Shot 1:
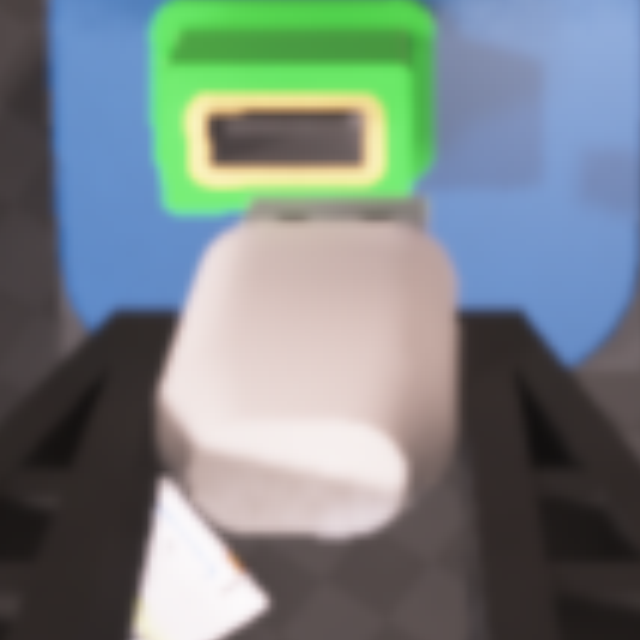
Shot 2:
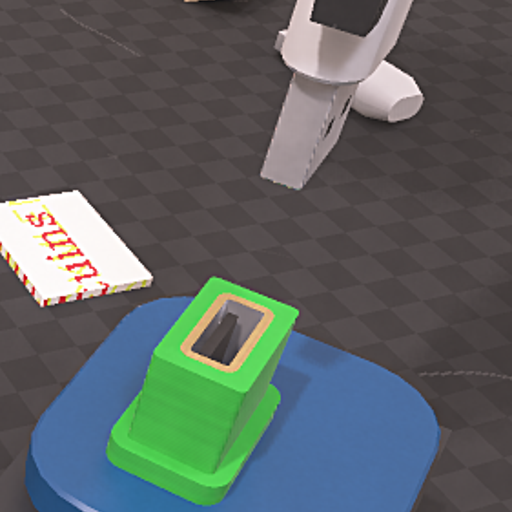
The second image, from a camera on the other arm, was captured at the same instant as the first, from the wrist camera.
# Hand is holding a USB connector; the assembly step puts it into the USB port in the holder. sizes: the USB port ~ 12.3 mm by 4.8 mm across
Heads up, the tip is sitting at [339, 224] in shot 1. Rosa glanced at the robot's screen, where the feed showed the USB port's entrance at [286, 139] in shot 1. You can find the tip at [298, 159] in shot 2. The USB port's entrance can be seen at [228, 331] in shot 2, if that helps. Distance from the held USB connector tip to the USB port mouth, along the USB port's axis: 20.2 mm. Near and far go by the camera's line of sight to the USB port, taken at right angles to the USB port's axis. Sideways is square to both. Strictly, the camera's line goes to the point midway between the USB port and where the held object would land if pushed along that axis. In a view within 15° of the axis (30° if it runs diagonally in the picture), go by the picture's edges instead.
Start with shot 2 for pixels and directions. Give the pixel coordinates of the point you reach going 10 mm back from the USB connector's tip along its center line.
[330, 69]
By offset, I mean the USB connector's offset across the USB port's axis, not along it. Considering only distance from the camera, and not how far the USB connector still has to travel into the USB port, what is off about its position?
It is too far from the camera
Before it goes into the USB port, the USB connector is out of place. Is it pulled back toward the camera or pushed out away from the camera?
Pushed out
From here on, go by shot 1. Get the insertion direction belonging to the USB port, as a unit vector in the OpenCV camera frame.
[0.00, -0.28, 0.96]
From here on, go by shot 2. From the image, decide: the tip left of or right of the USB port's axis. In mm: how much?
right, 0.7 mm
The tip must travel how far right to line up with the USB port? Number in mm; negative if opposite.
-0.7
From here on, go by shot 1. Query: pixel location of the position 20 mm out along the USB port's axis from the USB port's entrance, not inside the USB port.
[272, 224]
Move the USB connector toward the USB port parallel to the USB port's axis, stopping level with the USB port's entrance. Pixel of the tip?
[345, 139]
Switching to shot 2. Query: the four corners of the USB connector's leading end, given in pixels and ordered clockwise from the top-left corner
[297, 128], [337, 142], [299, 192], [258, 177]
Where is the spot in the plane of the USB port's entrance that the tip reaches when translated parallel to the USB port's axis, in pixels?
[241, 312]
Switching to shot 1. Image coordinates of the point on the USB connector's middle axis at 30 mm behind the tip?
[309, 401]
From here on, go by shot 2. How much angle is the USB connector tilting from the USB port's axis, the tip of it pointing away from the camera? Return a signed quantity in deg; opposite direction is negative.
2
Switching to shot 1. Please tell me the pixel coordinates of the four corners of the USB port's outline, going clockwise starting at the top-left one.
[203, 109], [367, 108], [367, 169], [205, 169]
